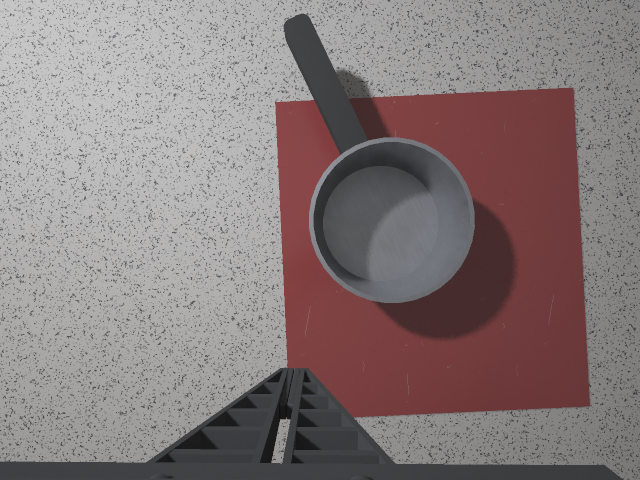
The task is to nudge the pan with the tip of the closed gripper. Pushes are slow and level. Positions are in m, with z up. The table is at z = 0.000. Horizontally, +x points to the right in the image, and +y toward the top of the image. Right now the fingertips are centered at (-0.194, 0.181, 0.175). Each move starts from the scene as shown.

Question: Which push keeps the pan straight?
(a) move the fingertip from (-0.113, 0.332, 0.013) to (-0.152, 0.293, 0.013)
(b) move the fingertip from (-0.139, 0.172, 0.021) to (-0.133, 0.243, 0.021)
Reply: (b)

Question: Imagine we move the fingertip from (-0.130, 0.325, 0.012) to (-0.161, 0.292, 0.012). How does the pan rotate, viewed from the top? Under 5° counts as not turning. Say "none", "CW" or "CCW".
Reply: CCW

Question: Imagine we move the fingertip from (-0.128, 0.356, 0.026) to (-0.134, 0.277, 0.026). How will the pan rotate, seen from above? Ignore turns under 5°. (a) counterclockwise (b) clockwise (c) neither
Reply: c
